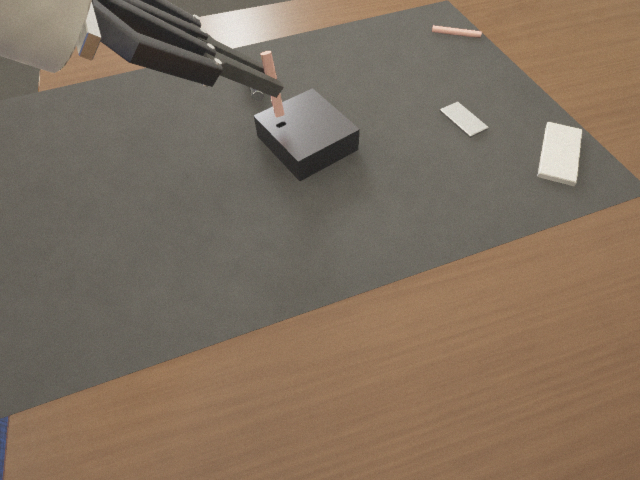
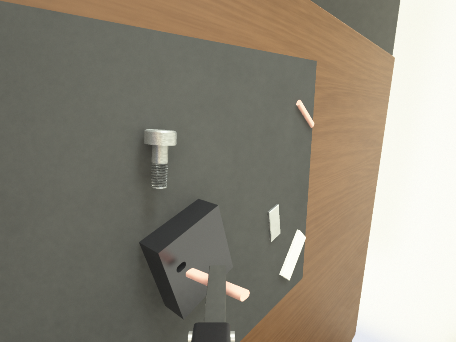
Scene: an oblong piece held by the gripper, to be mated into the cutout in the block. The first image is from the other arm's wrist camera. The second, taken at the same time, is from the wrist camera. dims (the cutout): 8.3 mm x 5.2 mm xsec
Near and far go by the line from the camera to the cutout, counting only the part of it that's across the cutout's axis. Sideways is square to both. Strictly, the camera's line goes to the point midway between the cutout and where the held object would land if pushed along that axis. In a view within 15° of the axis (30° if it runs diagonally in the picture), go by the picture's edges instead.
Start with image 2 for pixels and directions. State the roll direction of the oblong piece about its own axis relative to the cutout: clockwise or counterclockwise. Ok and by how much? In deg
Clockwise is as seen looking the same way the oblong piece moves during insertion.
clockwise, 13°
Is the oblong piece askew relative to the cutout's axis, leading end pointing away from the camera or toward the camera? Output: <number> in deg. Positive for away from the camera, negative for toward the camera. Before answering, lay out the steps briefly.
Leading end at (190, 272)
30 mm back along its center line: (223, 286)
If it were straight, that would be at (225, 293)
The difference has a component of 4.7 px toward the camera
At about 0.97 px/mm, that's 4.7 / 0.97 = 4.8 mm
Its back end leans asin(4.8 / 30) = 9° that way, so its leading end points away from the camera
Answer: 9
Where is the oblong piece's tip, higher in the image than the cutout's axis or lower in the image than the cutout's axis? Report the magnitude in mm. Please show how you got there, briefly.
Leading end at (190, 272), cutout at (181, 267)
Gap along the axis ≈ 8.9 mm
Pushed straight in, it lands at (181, 267)
Its miss has a component of 0.3 px down in the image
Scale that way ≈ 1.64 px/mm
Offset = 0.3 / 1.64 = 0.2 mm
Answer: lower, 0.2 mm
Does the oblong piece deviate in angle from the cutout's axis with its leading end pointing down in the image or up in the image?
down
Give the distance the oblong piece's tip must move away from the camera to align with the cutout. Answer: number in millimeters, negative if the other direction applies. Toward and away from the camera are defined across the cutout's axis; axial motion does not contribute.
0.1
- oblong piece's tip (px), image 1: (279, 115)
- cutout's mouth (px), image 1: (281, 124)
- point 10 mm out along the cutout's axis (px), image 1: (279, 113)
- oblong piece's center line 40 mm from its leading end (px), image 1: (267, 62)
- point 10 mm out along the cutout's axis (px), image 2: (191, 273)
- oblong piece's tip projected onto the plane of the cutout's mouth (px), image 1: (280, 124)
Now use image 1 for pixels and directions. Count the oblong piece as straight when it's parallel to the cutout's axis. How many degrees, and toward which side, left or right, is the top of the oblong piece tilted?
5 degrees, left
